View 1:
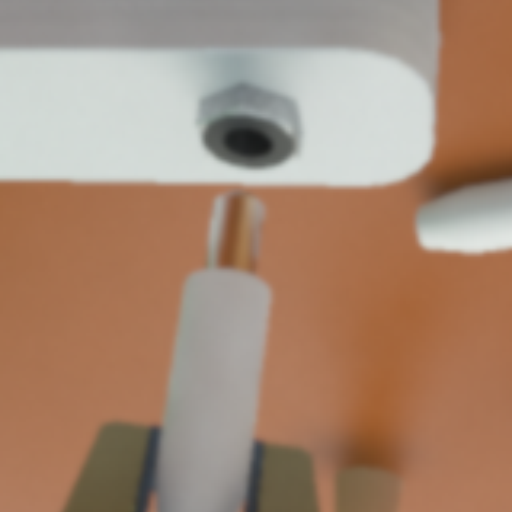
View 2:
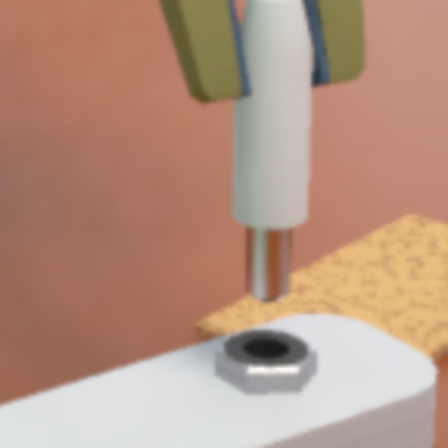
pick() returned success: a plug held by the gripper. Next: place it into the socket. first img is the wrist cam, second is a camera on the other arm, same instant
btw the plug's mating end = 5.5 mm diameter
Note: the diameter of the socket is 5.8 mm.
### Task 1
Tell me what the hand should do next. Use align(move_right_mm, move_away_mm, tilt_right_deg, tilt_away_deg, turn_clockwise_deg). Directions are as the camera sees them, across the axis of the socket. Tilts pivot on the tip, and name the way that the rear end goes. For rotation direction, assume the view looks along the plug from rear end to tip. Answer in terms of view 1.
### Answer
align(0.0, -0.1, 0, 0, 0)
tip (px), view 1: [240, 200]
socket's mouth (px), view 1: [248, 142]
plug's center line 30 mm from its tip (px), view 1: [203, 460]
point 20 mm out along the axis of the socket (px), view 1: [225, 301]
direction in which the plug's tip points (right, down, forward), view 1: [0.11, -0.89, 0.44]
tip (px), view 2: [267, 295]
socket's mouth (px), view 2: [266, 348]
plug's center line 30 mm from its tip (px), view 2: [272, 69]
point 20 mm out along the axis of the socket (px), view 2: [269, 202]
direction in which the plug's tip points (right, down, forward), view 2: [0.07, 0.93, 0.35]
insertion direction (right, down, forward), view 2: [0.07, 0.93, 0.35]
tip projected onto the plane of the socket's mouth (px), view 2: [266, 349]
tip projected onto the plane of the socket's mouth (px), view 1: [248, 143]
